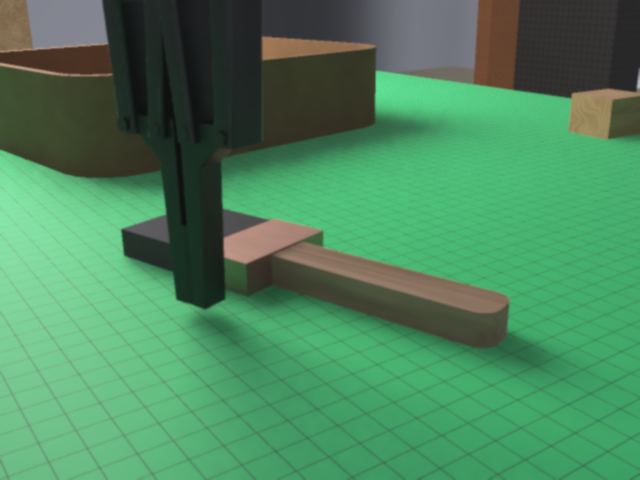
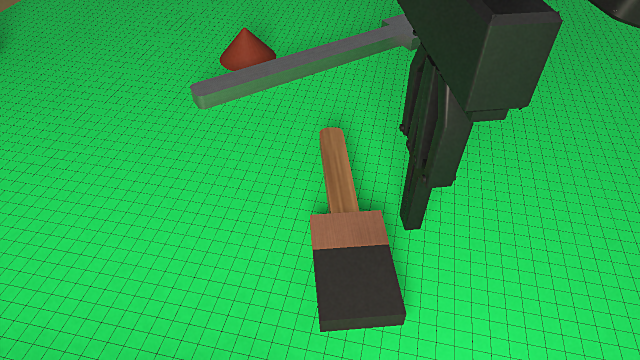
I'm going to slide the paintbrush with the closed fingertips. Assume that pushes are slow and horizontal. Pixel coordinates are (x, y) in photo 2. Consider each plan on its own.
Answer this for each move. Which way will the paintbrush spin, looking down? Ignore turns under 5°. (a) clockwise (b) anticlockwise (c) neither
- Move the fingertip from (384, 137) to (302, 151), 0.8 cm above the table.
b
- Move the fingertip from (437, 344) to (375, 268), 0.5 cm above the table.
a
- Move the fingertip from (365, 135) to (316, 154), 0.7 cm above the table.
b
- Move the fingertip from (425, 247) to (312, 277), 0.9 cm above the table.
a
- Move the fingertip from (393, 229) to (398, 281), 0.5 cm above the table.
c
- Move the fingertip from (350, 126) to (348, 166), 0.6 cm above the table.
c
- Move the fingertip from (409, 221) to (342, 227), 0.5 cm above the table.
c
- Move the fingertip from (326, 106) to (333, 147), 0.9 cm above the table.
c
